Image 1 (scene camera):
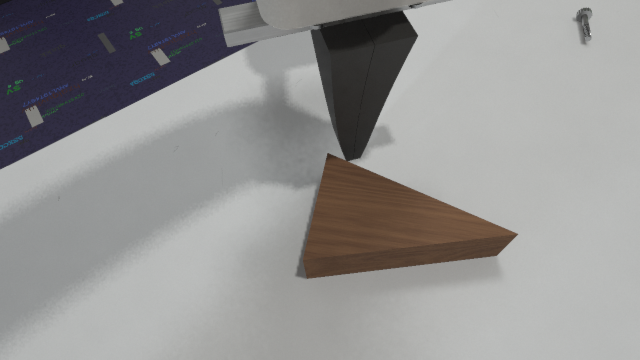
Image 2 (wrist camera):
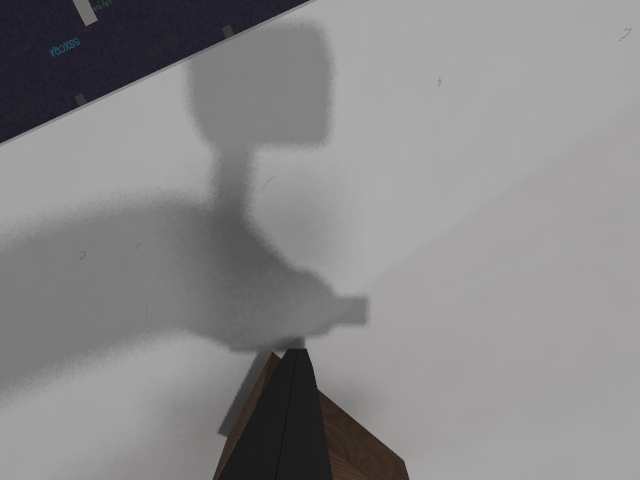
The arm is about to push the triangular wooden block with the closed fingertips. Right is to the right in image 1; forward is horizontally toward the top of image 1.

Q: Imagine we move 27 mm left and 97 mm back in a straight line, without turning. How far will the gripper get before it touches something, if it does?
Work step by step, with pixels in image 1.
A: Path of the gripper's tip: (349, 150) to (294, 342)
Height above the table: 15 mm to 15 mm
After 4 mm, a finger hits the triangular wooden block at (340, 158).
Answer: About 4 mm
